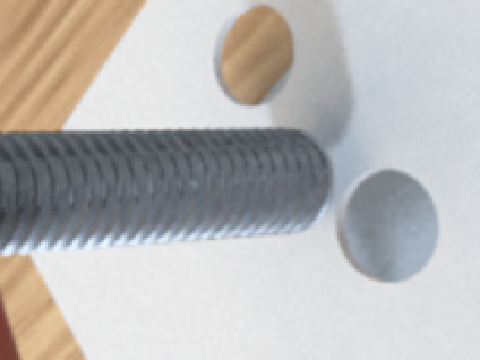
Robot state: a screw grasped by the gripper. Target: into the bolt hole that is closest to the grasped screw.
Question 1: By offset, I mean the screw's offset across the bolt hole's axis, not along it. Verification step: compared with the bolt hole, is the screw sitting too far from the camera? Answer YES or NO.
YES
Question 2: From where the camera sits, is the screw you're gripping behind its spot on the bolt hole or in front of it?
Behind
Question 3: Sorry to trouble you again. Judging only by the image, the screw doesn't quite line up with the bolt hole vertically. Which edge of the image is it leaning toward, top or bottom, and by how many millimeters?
Top, 7.4 mm
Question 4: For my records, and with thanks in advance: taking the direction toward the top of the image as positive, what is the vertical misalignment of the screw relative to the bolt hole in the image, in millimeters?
+7.4 mm
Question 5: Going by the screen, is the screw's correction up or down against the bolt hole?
The correction is down on the screen.
